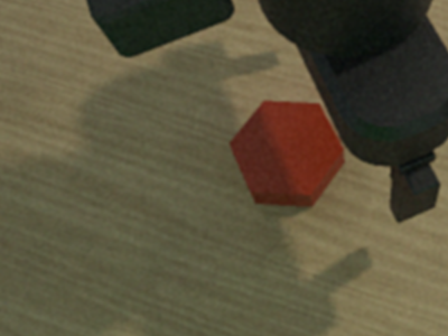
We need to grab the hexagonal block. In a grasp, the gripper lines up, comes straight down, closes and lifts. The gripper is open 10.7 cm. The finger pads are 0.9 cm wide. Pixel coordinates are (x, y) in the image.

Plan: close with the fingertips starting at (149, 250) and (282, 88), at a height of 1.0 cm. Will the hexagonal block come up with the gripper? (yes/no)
no
